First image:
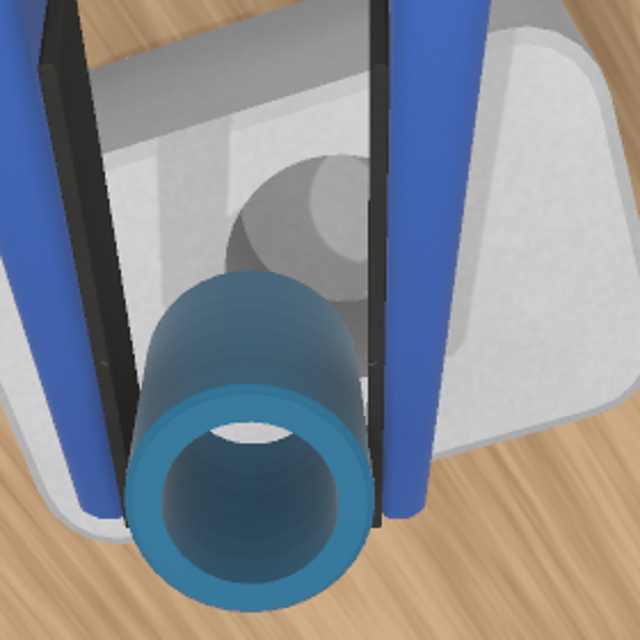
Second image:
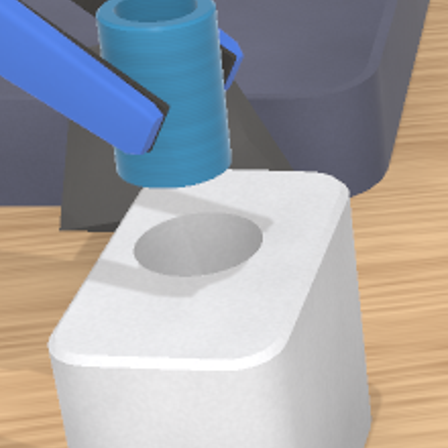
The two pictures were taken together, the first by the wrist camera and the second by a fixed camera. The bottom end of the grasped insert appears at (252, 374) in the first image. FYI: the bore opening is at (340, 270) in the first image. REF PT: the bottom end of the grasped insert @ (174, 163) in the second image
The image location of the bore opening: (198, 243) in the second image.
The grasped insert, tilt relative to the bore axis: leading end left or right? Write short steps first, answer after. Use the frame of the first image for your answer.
Leading end at (252, 374)
20 mm back along its center line: (250, 477)
If it were straight, that would be at (237, 477)
The difference has a component of 13.5 px right
At about 14.74 px/mm, that's 13.5 / 14.74 = 0.9 mm
Its back end leans asin(0.9 / 20) = 3° that way, so its leading end points left
Answer: left
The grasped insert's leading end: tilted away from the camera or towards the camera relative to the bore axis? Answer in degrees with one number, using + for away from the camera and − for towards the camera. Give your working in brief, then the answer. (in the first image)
Leading end at (252, 374)
20 mm back along its center line: (250, 477)
If it were straight, that would be at (237, 477)
The difference has a component of 1.5 px towards the camera
At about 13.52 px/mm, that's 1.5 / 13.52 = 0.1 mm
Its back end leans asin(0.1 / 20) = 0° that way
Answer: 0
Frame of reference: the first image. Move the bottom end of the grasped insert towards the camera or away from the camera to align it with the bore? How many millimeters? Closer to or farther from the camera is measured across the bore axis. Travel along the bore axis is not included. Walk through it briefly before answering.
The first image: leading end at (252, 374), bore at (340, 270)
The second image: leading end at (174, 163), bore at (198, 243)
Let g be the gap along the axis, d the offset away from the first image's camera, and s the offset to the right in the first image
s ≈ -6.4 mm
In the first image it looks 8.1 mm out along the axis: 0.29 g + 0.95 d + 0.07 s = 8.1
In the second image it looks 12.1 mm out along the axis: 0.87 g - 0.33 d + 0.36 s = 12.1
Solving: g = 17.9 mm, d = 3.5 mm
Answer: towards, 3.5 mm
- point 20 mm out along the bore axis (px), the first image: (337, 350)
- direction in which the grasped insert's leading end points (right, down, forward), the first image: [-0.05, -0.49, 0.87]
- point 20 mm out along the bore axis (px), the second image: (181, 128)
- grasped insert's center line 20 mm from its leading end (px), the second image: (159, 37)
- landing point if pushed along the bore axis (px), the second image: (190, 267)
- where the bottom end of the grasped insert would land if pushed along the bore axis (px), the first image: (263, 301)
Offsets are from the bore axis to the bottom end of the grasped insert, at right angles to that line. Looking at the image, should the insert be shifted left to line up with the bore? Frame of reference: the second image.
No
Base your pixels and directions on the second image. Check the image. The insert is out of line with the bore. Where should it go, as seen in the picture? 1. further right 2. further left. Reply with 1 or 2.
1
